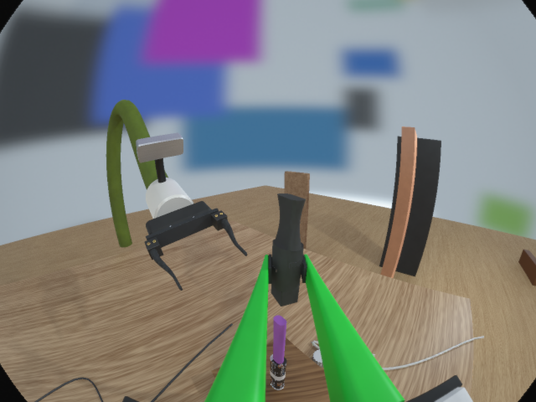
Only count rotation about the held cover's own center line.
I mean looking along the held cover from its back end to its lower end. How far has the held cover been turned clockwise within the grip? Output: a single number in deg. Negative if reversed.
-23
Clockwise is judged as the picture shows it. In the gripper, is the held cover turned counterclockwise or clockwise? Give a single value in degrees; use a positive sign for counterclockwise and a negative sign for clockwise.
+23
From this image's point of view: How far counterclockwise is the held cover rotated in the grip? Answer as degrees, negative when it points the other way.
+23
